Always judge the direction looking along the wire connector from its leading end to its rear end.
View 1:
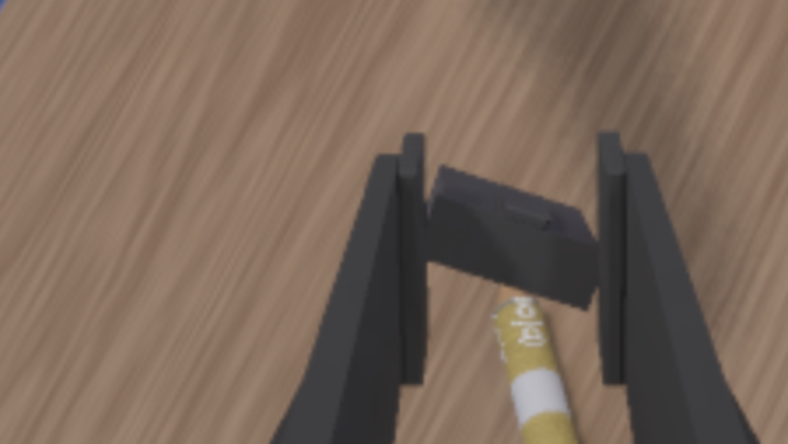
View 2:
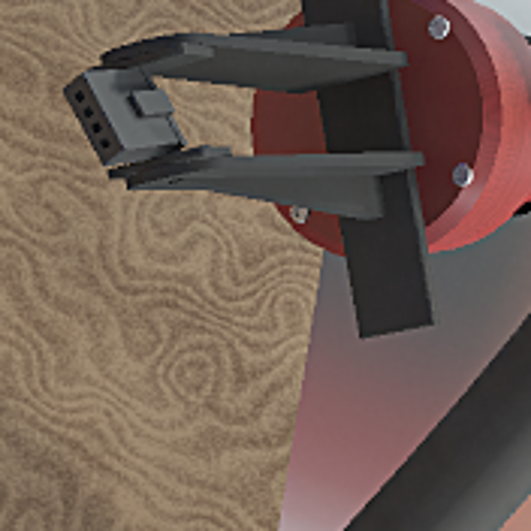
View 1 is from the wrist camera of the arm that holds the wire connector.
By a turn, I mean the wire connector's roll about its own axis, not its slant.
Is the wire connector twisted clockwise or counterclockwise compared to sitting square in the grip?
counterclockwise
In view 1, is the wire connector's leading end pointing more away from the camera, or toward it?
away
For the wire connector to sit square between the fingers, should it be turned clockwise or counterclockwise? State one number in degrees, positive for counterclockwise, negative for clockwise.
-19.0
